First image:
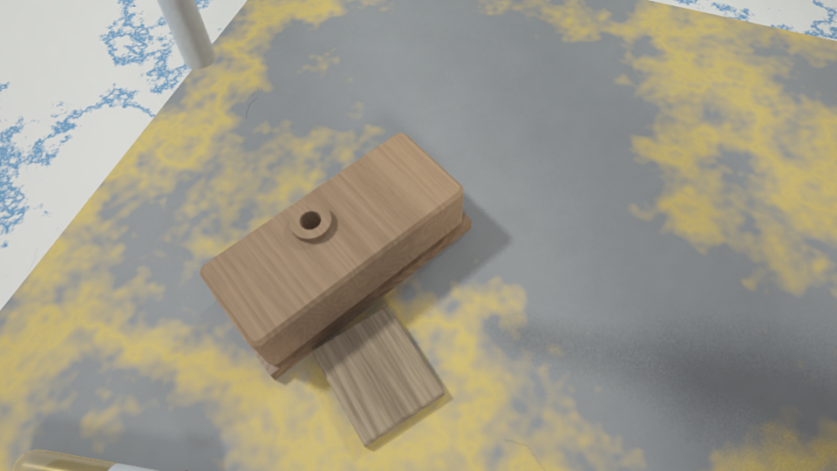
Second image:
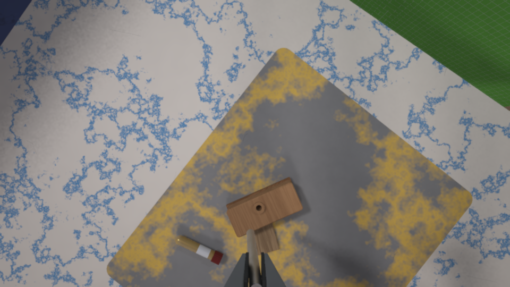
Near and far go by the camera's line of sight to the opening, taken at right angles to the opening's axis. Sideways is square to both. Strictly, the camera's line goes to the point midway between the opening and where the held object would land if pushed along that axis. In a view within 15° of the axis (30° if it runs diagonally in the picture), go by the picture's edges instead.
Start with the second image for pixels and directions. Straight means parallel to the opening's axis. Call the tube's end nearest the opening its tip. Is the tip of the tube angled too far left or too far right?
Too far left
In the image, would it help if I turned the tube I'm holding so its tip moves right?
Yes
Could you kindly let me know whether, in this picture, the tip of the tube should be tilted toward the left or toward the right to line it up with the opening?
The tip should be tilted toward the right.
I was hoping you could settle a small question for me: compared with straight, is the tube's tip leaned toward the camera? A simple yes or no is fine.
No
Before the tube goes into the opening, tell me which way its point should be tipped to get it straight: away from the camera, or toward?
Toward
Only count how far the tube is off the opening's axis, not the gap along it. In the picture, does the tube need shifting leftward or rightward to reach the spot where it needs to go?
It needs shifting rightward.
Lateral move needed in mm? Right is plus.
9.6 mm
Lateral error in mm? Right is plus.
-9.6 mm
